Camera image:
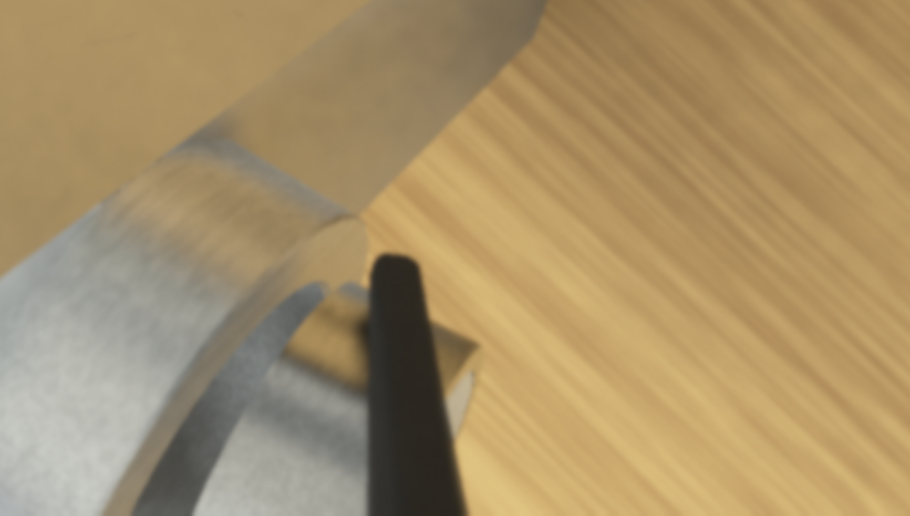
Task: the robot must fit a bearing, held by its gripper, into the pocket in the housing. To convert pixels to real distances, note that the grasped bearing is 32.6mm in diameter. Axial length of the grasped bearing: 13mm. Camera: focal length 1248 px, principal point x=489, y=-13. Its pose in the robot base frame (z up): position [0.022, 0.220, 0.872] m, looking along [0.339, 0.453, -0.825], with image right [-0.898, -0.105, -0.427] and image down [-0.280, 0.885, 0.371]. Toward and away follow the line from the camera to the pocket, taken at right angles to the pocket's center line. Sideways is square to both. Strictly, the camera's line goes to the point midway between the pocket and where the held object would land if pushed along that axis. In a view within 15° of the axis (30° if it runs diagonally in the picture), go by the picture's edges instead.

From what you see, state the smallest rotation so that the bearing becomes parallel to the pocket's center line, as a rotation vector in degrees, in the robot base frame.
[1, 4, -3]
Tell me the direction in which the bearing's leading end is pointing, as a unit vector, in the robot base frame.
[0.99, -0.14, 0.06]
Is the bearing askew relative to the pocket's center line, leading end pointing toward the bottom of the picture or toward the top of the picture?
down
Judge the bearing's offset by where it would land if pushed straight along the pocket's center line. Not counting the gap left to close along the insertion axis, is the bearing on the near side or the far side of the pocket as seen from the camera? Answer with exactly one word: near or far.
near
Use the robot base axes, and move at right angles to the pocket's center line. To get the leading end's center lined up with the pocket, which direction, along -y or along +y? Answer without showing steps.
+y
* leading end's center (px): x=272, y=453
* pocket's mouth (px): x=228, y=441
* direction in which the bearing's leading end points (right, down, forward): [-0.90, -0.38, 0.22]
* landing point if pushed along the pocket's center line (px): x=220, y=418
